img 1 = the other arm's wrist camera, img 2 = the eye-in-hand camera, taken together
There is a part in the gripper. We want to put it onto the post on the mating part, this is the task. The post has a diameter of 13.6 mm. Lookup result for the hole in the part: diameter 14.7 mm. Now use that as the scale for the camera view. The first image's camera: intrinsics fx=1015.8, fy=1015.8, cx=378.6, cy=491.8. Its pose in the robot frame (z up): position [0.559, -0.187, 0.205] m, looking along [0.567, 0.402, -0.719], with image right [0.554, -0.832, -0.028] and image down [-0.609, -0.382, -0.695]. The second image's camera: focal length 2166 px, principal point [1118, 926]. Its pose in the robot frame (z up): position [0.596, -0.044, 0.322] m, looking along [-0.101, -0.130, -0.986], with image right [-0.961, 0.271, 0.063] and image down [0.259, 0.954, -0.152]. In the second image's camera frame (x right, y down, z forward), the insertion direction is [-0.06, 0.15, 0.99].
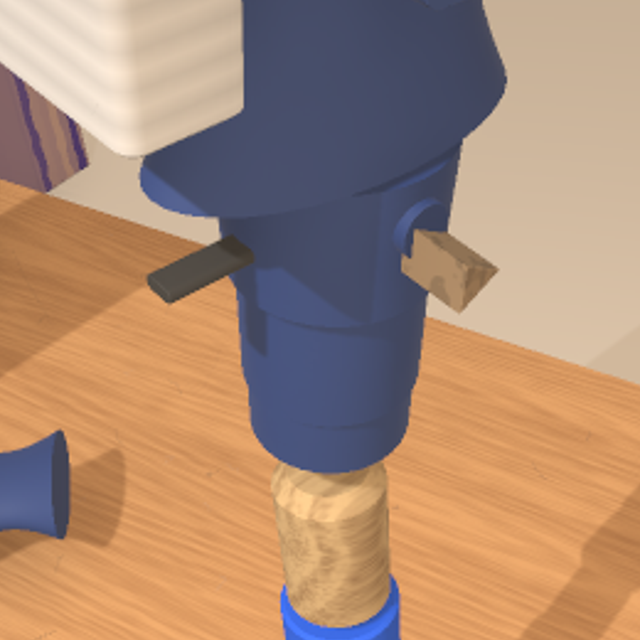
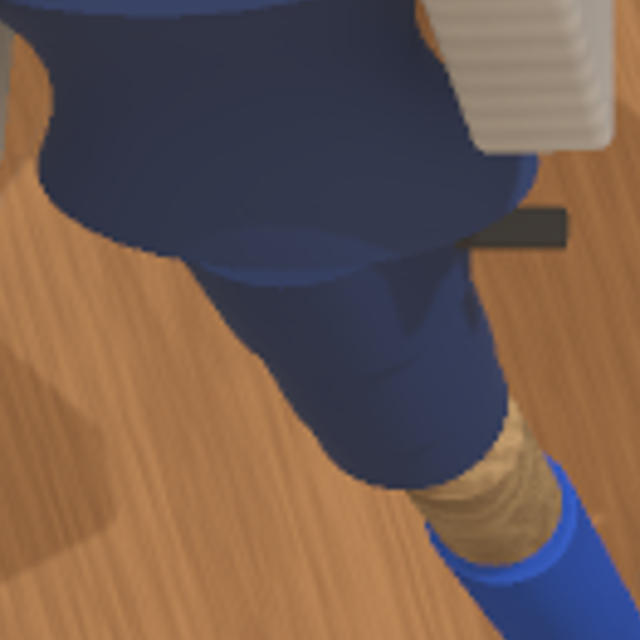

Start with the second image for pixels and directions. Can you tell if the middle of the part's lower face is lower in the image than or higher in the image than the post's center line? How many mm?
0.8 mm lower
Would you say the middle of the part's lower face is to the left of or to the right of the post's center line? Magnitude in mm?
1.5 mm left
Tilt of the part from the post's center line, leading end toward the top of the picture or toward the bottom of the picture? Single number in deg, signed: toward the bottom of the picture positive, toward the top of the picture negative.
7
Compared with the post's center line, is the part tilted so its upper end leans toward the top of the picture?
yes
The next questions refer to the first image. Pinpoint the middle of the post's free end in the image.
[327, 466]
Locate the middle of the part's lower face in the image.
[329, 414]
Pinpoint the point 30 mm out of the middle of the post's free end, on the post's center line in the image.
[307, 240]
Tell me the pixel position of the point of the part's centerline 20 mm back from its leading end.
[332, 273]
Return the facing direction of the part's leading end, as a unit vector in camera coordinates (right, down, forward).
[-0.05, 0.62, 0.78]
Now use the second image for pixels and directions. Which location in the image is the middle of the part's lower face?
[410, 405]
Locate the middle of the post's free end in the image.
[445, 424]
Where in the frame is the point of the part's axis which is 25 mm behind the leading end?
[333, 248]
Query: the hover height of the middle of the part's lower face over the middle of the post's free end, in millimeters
6.7
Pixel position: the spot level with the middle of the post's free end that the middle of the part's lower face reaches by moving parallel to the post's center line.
[428, 432]
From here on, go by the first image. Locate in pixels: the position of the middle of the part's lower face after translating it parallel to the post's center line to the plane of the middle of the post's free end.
[333, 457]
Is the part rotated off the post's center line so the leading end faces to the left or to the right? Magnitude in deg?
4° left
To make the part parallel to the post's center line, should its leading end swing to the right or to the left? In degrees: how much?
4° right
